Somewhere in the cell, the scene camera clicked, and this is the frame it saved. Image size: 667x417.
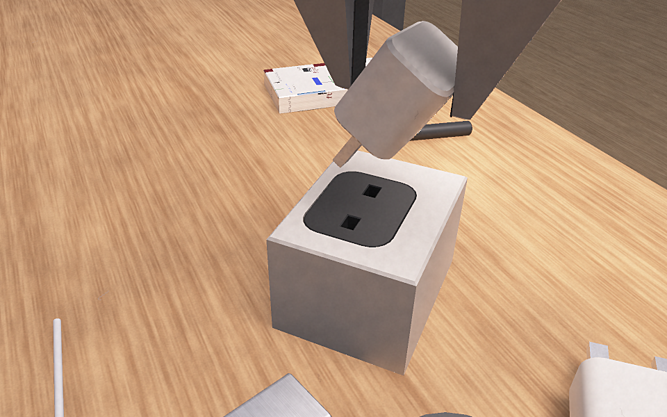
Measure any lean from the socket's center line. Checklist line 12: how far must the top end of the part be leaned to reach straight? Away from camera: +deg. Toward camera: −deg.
9°

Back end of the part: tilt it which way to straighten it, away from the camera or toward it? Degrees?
Away from the camera, 9°

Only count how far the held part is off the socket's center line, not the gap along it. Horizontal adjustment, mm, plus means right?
4.2 mm

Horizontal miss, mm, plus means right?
-4.2 mm

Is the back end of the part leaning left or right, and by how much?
Right, 31°

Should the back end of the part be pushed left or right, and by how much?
Left, 31°

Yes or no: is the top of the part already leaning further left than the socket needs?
no

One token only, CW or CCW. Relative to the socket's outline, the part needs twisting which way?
CCW

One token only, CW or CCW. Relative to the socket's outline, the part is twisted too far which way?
CW

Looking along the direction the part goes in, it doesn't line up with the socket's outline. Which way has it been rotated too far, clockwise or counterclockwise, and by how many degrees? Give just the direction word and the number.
clockwise 5

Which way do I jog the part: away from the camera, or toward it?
toward

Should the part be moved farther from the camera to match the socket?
No
